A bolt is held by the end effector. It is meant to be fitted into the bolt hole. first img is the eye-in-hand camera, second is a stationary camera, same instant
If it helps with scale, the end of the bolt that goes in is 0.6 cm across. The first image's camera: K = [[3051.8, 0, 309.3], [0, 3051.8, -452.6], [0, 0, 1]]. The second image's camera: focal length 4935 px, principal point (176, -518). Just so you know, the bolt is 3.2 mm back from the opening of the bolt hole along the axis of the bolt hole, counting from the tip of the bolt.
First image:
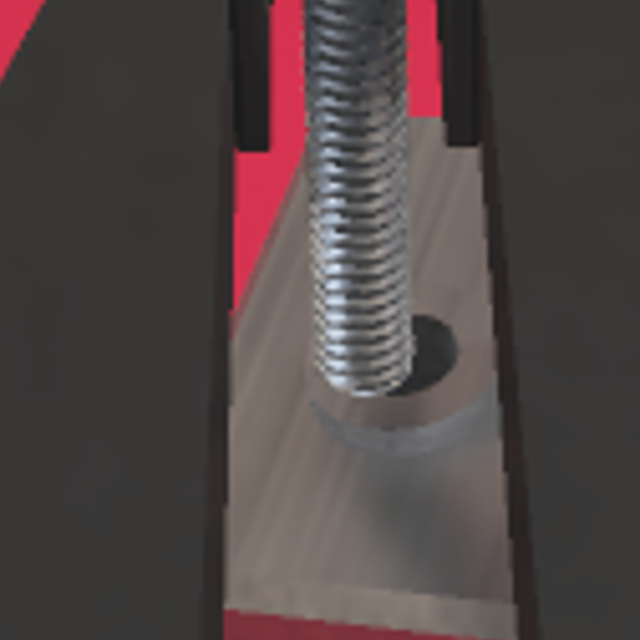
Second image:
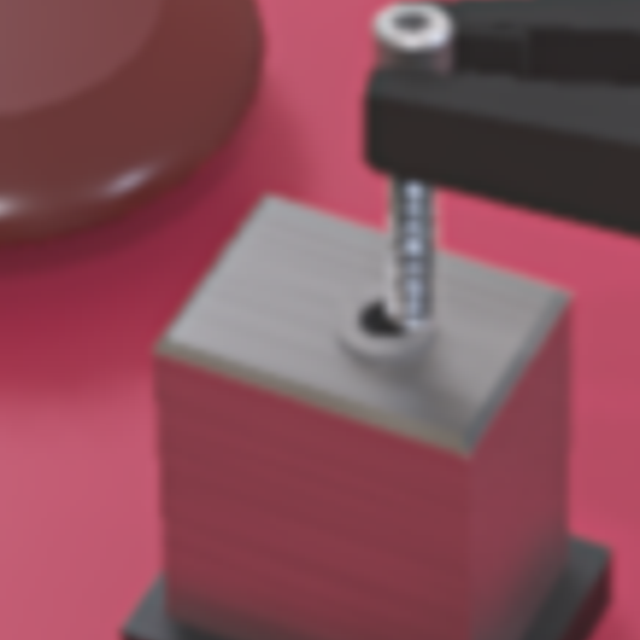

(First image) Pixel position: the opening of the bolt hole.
(403, 354)
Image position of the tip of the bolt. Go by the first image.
(363, 363)
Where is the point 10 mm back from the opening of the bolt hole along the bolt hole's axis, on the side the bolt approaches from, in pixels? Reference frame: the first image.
(375, 230)
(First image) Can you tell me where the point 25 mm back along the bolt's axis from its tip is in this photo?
(354, 23)
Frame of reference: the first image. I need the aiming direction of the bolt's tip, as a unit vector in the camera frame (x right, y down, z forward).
[0.03, 0.88, 0.48]
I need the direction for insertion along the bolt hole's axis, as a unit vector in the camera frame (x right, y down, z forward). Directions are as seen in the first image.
[0.18, 0.86, 0.48]
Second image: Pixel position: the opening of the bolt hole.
(385, 319)
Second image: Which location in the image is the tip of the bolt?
(412, 314)
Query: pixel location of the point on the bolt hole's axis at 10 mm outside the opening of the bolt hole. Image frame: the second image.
(384, 258)
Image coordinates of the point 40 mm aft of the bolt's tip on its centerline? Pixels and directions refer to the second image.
(411, 32)
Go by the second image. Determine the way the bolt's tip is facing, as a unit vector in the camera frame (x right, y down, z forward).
[0.02, 0.91, 0.42]
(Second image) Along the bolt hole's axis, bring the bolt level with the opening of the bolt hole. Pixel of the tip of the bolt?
(412, 333)
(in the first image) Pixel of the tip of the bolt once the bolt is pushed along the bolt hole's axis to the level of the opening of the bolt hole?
(372, 402)
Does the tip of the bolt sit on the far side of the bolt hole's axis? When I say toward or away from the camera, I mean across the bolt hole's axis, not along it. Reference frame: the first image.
no
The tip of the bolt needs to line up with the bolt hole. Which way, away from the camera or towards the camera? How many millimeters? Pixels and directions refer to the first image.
away, 3.3 mm
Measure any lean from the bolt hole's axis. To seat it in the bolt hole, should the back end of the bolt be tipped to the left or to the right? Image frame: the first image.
left
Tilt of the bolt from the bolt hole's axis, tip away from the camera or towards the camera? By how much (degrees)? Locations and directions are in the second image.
towards, 9°
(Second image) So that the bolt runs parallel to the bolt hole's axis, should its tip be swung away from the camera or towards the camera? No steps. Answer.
away
